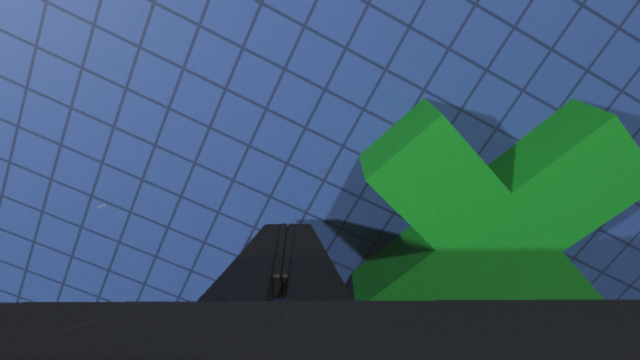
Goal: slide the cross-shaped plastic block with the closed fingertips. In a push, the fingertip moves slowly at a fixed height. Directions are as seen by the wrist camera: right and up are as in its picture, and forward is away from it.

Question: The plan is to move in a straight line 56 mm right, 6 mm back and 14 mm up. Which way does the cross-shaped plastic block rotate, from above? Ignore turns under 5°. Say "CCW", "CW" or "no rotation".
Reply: CW
